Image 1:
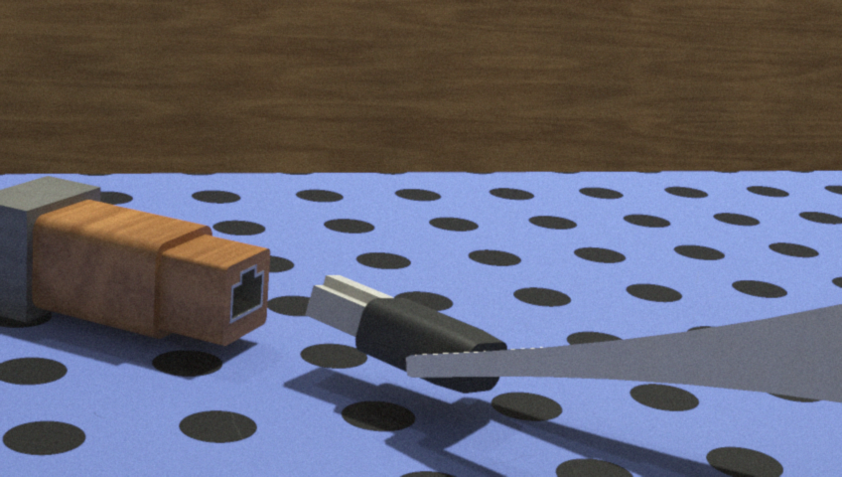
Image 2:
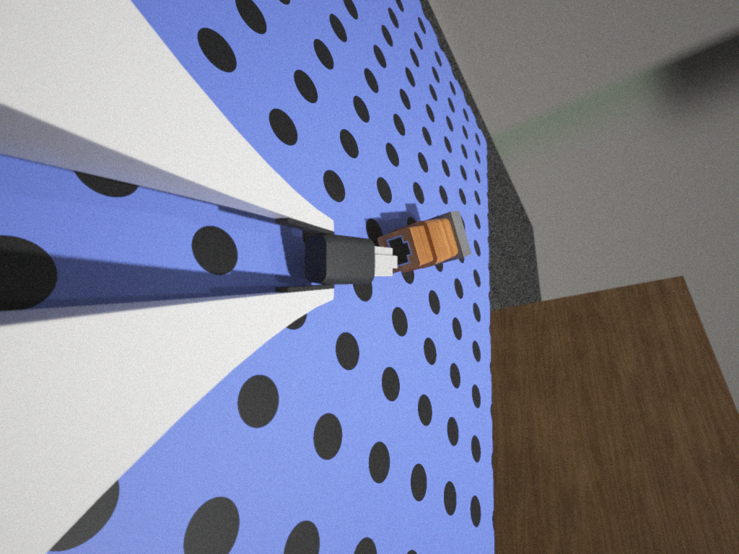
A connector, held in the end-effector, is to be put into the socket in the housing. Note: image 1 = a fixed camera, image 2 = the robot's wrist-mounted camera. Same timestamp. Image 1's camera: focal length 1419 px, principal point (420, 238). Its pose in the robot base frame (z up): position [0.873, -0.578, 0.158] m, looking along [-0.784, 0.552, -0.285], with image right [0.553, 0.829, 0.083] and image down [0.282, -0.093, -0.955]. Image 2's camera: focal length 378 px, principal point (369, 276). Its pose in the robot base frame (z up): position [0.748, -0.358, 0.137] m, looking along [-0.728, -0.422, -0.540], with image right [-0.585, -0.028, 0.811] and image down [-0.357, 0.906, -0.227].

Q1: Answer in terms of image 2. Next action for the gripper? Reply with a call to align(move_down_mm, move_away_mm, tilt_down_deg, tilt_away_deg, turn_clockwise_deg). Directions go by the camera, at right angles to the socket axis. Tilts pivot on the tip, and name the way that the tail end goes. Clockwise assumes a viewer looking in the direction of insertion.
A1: align(-3.2, 2.1, 11, -5, -13)
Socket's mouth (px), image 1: (247, 296)
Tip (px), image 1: (325, 299)
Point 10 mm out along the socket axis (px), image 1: (288, 306)
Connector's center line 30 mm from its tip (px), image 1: (440, 348)
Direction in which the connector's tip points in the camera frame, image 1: [-0.80, -0.30, 0.52]
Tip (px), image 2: (386, 262)
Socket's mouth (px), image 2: (398, 251)
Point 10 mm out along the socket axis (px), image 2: (387, 254)
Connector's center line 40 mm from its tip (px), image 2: (316, 259)
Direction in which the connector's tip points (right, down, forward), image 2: [0.62, 0.00, 0.79]
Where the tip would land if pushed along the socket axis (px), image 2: (404, 256)
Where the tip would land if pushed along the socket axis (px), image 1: (255, 283)

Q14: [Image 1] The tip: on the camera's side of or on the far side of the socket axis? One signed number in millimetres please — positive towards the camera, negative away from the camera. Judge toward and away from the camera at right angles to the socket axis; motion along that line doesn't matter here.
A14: -2

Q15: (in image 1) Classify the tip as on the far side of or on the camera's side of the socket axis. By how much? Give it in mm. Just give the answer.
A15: Far side, 2 mm
